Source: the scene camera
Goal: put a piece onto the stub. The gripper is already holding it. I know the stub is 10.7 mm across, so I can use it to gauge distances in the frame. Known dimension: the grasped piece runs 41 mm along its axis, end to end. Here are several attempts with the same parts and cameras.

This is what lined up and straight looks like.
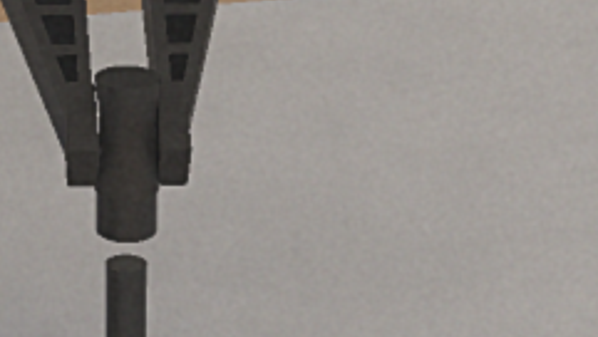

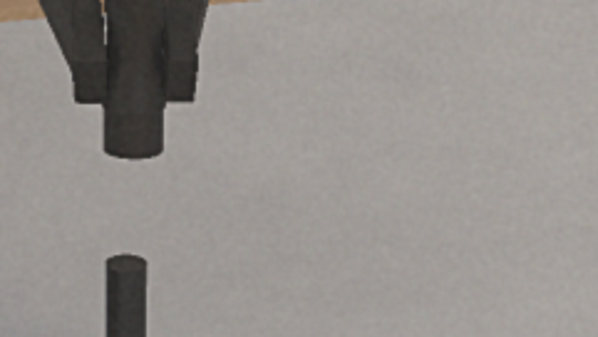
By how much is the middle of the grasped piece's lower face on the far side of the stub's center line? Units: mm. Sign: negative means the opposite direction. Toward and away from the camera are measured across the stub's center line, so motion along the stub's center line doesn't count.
11
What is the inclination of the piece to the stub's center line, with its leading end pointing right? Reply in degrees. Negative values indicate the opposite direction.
-0.3
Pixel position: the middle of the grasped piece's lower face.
[133, 150]

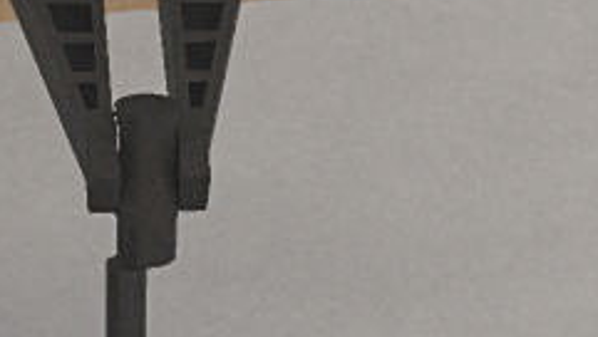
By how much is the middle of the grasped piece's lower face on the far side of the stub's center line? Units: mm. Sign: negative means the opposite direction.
4
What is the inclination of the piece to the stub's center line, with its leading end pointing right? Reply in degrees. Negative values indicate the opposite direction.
0.3
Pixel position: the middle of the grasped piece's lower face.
[146, 256]

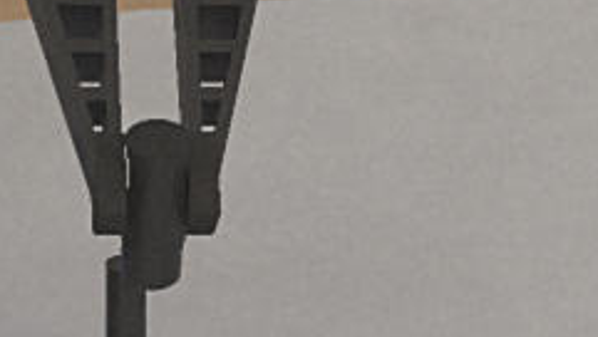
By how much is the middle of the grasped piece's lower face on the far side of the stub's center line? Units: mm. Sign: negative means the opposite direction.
-9
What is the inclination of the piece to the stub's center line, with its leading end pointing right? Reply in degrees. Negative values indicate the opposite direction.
-2.4
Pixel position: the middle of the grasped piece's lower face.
[150, 271]
